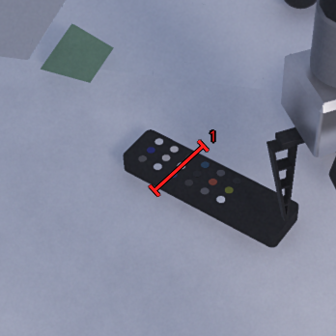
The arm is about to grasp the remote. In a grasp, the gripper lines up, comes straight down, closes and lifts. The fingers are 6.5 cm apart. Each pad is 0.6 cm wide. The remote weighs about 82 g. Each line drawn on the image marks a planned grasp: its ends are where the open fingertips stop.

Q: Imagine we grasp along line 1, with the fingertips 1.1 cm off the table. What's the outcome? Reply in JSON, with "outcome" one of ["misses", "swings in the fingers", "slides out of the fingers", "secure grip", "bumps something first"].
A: {"outcome": "secure grip"}
